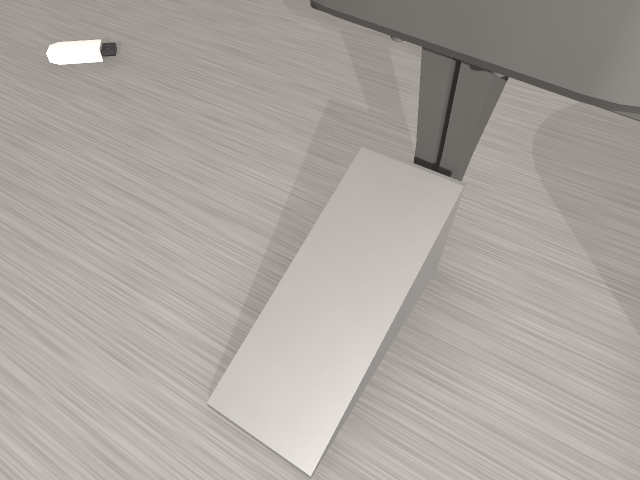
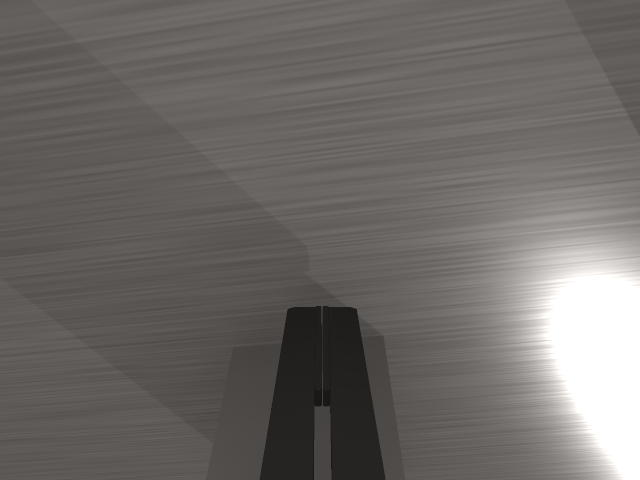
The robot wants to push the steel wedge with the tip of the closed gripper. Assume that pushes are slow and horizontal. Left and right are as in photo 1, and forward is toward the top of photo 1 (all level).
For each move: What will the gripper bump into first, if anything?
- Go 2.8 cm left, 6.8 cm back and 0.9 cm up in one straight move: The steel wedge
